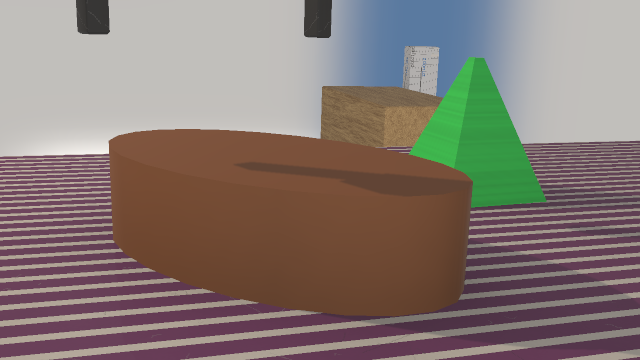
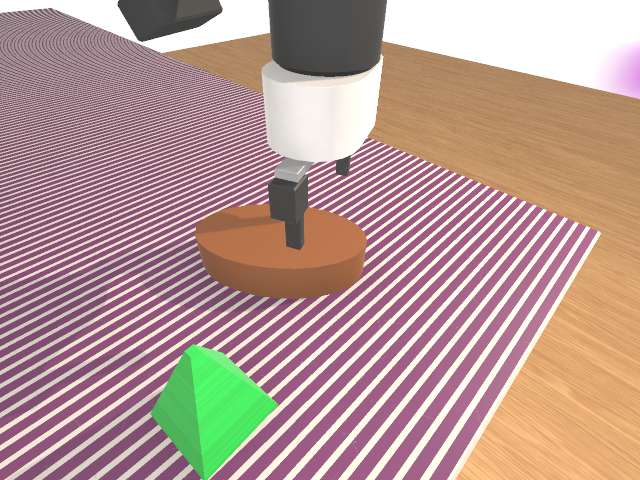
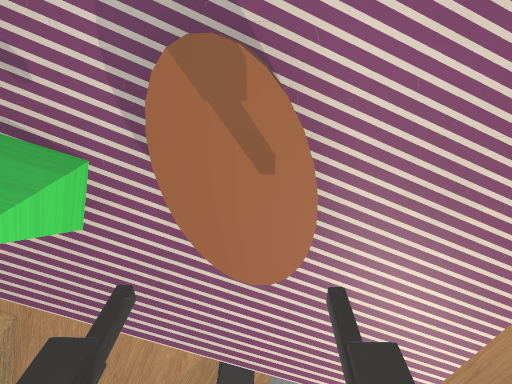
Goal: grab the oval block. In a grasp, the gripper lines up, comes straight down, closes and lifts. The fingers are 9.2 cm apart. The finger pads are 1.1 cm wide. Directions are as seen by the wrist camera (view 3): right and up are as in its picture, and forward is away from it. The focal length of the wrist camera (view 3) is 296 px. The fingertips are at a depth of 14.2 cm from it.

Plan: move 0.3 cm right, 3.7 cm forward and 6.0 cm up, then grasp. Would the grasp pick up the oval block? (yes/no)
yes

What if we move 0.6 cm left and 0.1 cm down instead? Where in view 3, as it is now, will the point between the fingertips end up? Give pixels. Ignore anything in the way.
(217, 295)

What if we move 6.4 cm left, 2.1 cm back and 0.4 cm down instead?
(69, 321)

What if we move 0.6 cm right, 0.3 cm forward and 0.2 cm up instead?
(243, 286)

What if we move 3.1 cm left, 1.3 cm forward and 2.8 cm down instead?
(172, 338)

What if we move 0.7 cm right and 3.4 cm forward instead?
(247, 273)

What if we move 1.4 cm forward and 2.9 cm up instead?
(232, 228)
